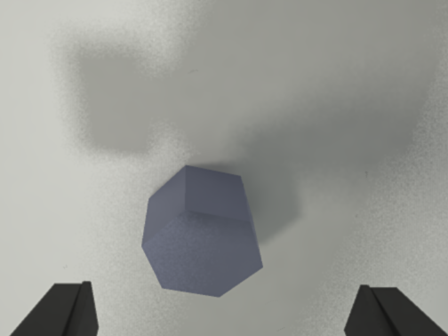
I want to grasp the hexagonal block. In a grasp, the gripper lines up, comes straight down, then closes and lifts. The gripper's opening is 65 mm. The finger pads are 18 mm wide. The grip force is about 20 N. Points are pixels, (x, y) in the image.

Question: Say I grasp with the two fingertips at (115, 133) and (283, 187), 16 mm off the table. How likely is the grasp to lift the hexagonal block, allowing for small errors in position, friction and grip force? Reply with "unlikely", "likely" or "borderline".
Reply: unlikely
